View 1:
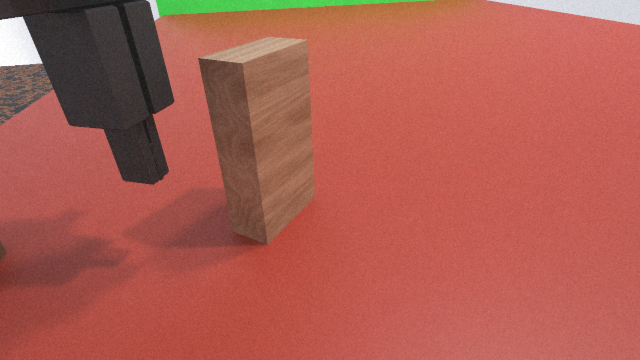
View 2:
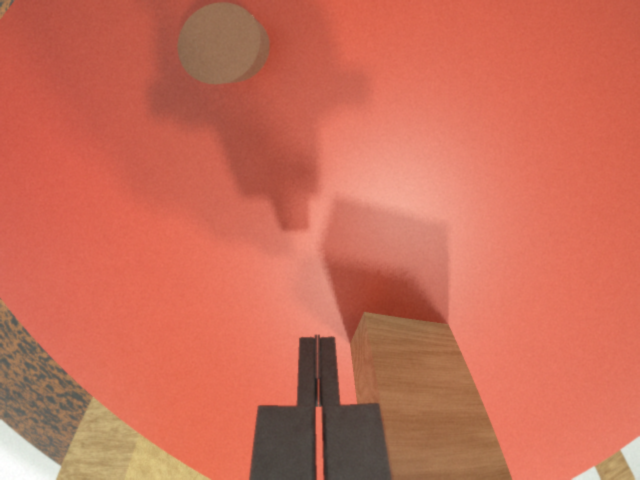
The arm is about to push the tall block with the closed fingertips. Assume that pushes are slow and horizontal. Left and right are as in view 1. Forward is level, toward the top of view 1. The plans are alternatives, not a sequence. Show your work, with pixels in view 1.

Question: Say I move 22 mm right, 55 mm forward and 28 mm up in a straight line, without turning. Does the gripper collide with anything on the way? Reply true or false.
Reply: Path of the gripper's tip: (147, 177) to (206, 91)
Height above the table: 55 mm to 82 mm
Nothing is in the way.
Answer: false

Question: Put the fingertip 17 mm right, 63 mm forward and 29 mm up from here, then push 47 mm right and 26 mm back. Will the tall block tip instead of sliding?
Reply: Center of mass: (268, 141)
Path: (200, 86) to (269, 97)
The push is 84 mm up, and the edge of the base is 14 mm past the center of mass.
Tipping takes table friction over about 0.2, and most tables have more.
Answer: Yes.
